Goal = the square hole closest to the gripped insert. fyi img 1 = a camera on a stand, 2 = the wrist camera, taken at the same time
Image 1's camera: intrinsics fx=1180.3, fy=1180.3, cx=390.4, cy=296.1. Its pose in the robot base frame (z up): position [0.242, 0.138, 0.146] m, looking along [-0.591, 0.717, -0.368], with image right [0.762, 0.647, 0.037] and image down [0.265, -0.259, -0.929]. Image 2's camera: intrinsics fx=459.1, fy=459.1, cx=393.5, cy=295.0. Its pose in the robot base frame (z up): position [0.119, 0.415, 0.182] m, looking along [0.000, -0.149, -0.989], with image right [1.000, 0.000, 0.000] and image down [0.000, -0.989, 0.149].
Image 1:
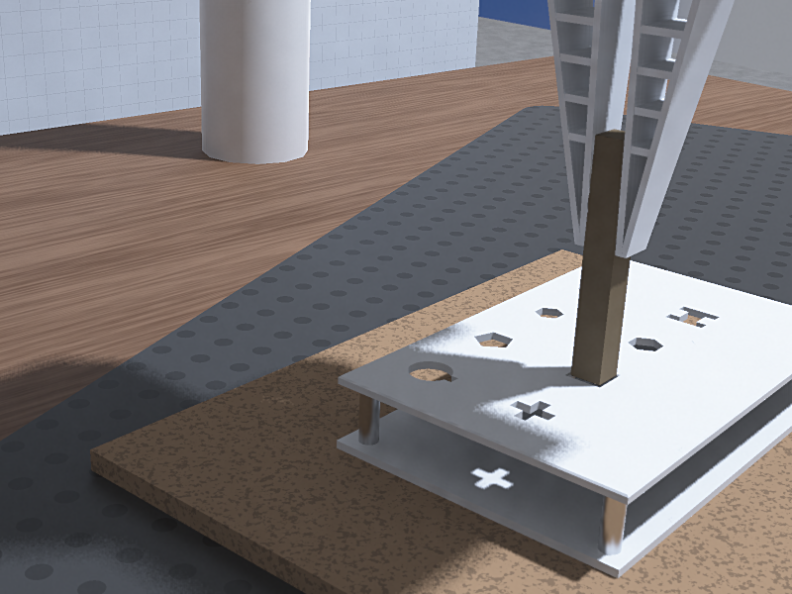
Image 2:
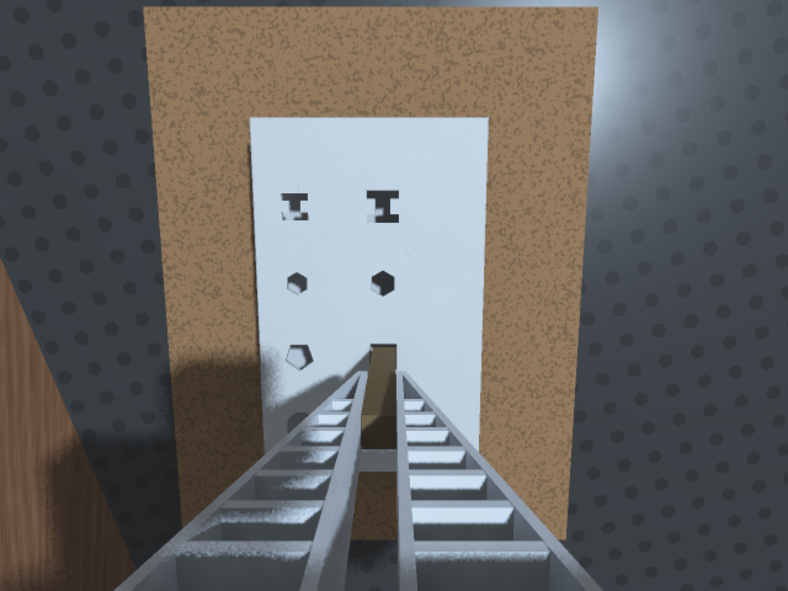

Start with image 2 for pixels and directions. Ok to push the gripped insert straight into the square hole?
Yes. It's lined up and straight, so push it straight in.
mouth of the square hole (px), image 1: (592, 375)
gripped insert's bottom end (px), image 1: (593, 375)
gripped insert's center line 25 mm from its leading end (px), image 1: (604, 278)
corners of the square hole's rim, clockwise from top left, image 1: (566, 375), (586, 363), (619, 375), (599, 387)
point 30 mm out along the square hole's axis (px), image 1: (605, 258)
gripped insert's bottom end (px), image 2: (384, 357)
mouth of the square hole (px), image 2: (383, 356)
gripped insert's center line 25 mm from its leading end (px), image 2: (382, 381)
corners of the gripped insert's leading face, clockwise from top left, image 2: (372, 346), (395, 346), (395, 369), (372, 369)
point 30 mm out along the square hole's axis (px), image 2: (380, 386)
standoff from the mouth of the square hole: 0.2 mm
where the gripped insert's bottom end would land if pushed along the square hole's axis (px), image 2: (384, 357)
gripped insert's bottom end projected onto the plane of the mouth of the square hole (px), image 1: (593, 376)
